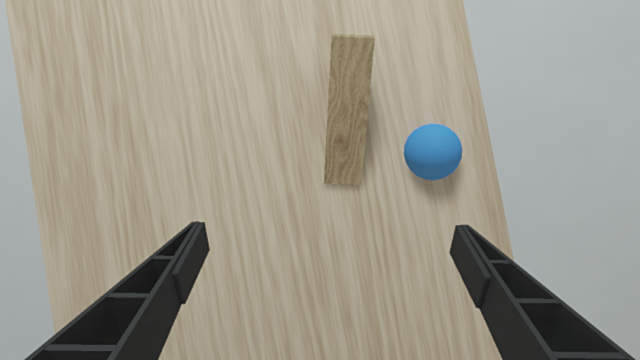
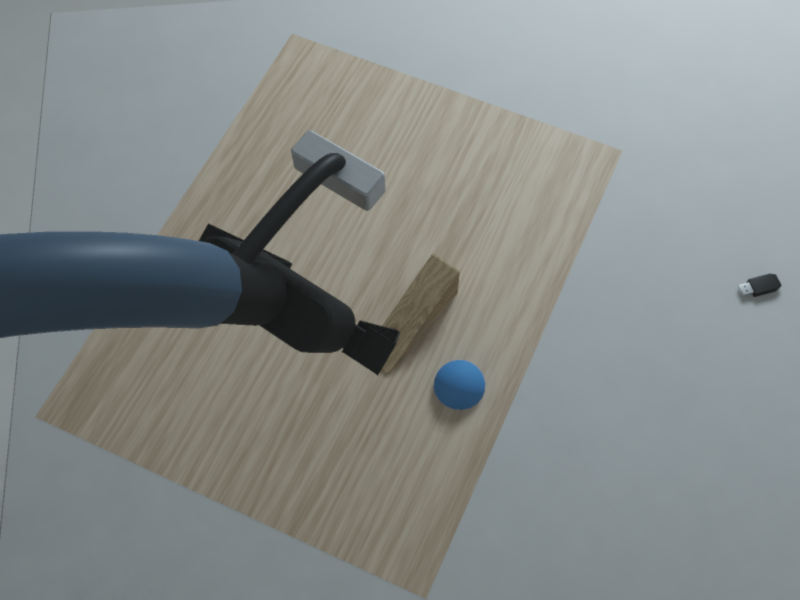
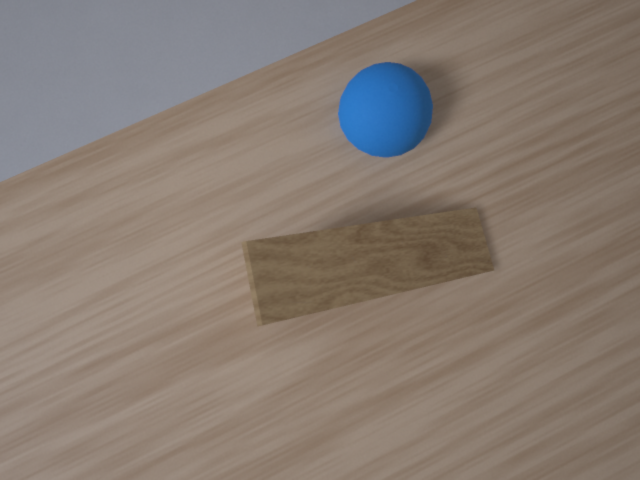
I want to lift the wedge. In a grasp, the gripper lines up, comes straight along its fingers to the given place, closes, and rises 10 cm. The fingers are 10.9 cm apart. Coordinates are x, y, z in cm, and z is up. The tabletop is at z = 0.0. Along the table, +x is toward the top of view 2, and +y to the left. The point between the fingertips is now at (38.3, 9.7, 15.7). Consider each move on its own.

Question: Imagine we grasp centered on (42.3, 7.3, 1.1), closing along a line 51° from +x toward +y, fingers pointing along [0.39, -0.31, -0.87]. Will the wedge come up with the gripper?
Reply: No

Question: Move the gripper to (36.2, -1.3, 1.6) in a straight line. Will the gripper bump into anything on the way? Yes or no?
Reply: No

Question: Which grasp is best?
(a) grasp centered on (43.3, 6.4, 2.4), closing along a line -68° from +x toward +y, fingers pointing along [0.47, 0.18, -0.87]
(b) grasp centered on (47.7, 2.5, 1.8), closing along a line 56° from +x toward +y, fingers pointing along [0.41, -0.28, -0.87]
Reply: (b)
